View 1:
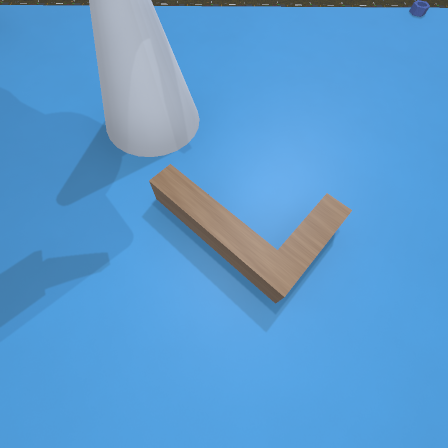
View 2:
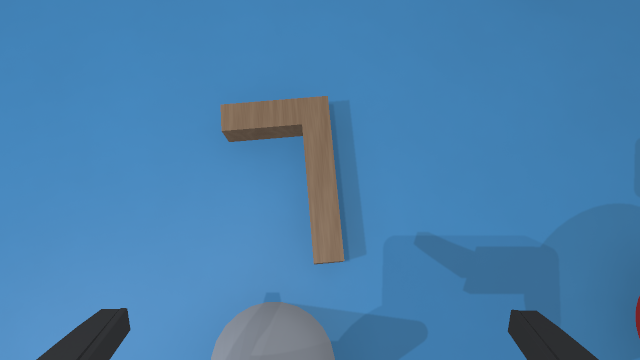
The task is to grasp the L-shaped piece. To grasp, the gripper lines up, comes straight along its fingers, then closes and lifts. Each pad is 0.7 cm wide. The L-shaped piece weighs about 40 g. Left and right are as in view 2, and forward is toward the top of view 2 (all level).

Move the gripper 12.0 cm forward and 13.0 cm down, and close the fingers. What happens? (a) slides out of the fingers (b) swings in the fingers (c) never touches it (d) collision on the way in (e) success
c

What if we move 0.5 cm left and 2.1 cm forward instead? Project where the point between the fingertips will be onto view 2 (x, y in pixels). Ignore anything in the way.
(300, 237)

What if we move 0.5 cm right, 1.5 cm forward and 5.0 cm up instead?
(351, 247)

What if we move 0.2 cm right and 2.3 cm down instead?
(326, 311)

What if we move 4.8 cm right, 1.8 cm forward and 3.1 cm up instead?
(562, 241)
